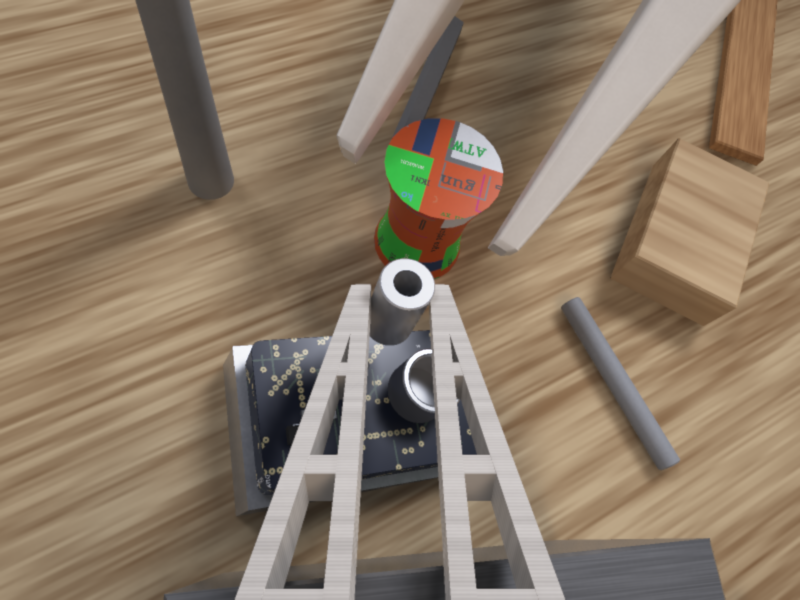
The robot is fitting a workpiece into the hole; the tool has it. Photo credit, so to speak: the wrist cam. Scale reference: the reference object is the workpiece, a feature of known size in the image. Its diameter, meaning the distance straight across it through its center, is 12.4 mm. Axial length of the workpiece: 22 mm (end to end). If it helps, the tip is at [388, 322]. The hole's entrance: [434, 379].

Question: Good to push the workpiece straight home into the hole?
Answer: Not yet. Swing the workpiece's rear end 9° right, pivoting on its tip. Move the workpiece 13.8 mm right and 12.3 mm down in the image. Then guide it straight in.
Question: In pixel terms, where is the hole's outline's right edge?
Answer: [457, 382]
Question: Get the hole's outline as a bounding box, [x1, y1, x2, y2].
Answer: [410, 355, 457, 404]
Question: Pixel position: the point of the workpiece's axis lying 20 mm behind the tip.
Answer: [405, 287]
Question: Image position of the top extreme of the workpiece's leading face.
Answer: [388, 299]
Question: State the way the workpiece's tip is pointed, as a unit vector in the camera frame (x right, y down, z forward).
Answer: [-0.21, 0.41, 0.89]
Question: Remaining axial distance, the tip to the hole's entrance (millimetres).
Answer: 3.6 mm
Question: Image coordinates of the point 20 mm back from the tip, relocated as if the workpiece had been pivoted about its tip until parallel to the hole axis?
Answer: [419, 289]
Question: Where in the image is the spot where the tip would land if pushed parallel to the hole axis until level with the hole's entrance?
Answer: [383, 327]
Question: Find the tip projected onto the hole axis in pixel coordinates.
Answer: [440, 375]
